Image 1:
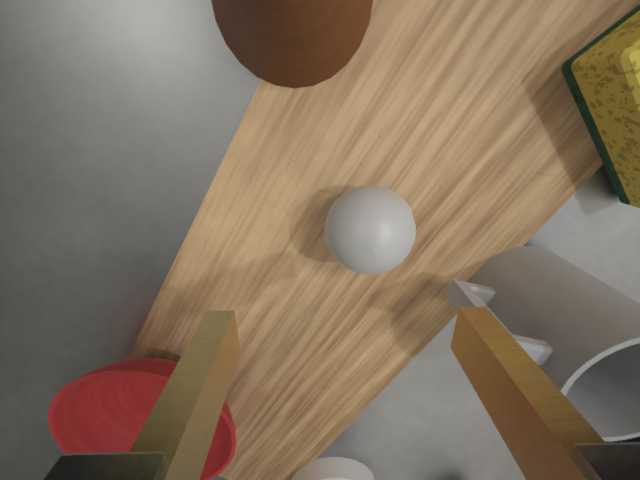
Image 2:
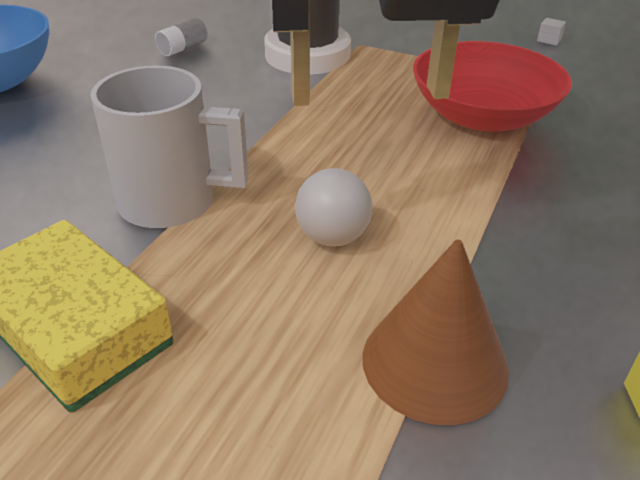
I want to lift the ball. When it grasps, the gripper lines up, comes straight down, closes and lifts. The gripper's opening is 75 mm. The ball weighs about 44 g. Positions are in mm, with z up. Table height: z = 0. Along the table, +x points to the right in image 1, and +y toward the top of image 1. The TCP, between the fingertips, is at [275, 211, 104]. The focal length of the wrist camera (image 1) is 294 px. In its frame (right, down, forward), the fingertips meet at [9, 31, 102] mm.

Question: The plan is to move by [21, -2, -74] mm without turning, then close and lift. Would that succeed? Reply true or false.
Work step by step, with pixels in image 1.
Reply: Open fingertips: [305, 245] and [433, 243]
Their height above the table: 30 mm
Way in: clear.
The fingers overlap it by 22 mm from their tips.
Width at the pads: 50 mm
Once gripped, the pads press on it about 10° from head-on.
Weight: about 44 g
Center of mass: [369, 230], 7 mm horizontally from the middle of where it's gripped
The pads can hold that.
Answer: true
